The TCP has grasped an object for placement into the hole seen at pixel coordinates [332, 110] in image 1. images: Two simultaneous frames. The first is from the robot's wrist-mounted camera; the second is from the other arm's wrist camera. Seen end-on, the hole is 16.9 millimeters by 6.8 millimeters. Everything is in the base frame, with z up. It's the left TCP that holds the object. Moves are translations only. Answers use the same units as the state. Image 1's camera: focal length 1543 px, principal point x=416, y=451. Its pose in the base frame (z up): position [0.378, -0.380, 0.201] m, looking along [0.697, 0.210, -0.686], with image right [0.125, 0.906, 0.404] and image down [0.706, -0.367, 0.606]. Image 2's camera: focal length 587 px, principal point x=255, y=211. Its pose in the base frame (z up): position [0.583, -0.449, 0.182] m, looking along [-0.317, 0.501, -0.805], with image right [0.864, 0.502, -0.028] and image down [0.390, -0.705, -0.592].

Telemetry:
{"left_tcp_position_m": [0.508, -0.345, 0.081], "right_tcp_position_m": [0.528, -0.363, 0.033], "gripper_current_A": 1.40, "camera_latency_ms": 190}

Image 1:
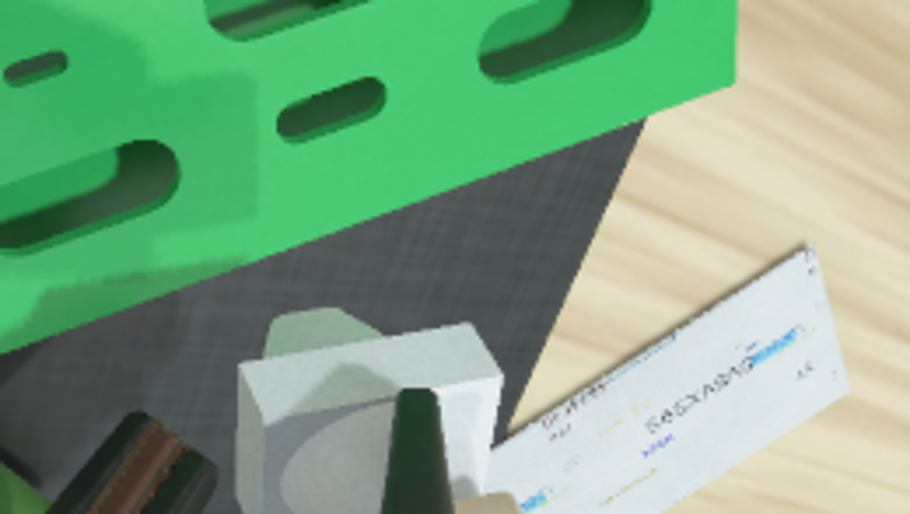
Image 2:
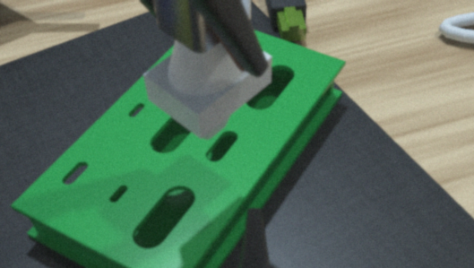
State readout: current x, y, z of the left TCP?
[0.508, -0.345, 0.081]

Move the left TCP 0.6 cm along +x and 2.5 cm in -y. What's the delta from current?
[0.006, -0.025, 0.000]
